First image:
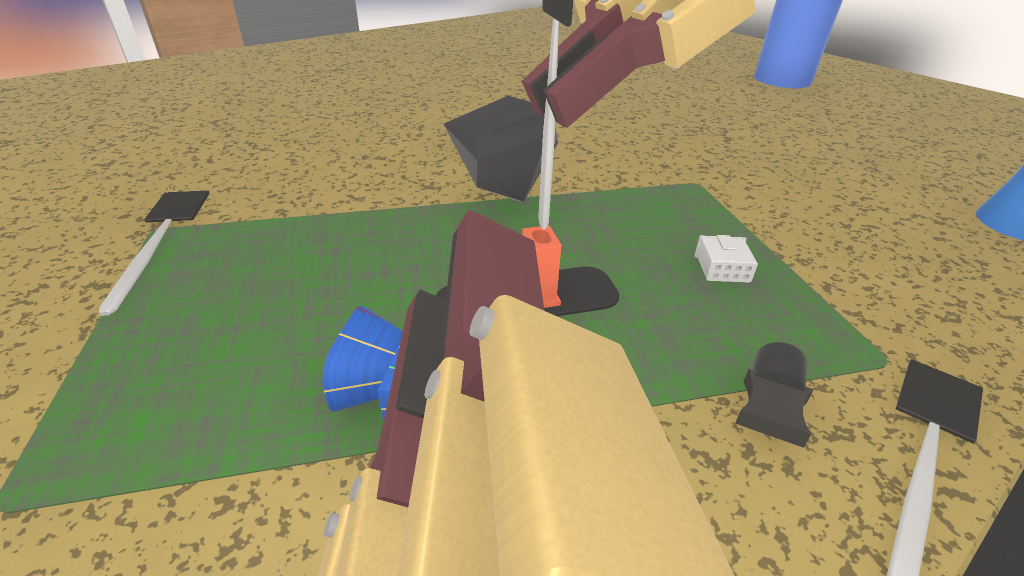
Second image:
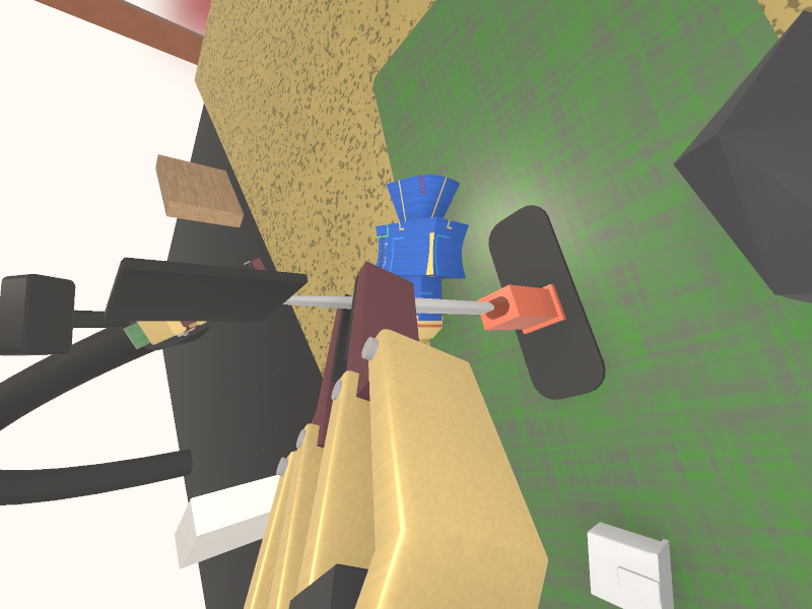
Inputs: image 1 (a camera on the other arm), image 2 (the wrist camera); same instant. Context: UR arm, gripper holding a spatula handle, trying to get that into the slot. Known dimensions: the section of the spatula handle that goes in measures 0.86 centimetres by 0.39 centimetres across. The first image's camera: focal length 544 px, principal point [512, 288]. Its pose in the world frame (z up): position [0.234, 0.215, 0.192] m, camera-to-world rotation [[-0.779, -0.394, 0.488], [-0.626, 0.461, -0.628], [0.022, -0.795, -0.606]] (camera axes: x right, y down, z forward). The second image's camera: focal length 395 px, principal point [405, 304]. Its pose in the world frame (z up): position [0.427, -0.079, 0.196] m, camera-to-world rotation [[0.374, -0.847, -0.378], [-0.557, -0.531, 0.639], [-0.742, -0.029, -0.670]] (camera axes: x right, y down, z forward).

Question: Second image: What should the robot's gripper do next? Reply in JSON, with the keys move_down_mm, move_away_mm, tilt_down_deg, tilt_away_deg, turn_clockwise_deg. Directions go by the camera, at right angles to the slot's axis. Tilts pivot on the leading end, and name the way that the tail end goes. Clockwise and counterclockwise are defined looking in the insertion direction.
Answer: {"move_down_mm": -0.4, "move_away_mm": 0.2, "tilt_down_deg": 0, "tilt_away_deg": 0, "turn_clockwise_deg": 0}

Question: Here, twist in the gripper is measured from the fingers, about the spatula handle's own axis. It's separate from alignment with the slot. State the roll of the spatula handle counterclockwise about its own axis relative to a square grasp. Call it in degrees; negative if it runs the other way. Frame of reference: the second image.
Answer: -21
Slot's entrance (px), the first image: [541, 236]
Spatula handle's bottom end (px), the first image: [543, 226]
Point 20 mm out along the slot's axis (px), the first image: [543, 202]
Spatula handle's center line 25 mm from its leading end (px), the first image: [545, 182]
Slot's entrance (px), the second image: [496, 308]
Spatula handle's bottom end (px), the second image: [489, 308]
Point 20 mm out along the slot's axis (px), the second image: [469, 307]
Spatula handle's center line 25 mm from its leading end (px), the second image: [453, 307]
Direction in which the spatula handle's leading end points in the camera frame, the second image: [0.74, 0.03, 0.67]
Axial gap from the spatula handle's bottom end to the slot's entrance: 5.7 mm
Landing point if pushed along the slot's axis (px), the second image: [497, 308]
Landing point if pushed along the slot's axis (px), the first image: [542, 236]
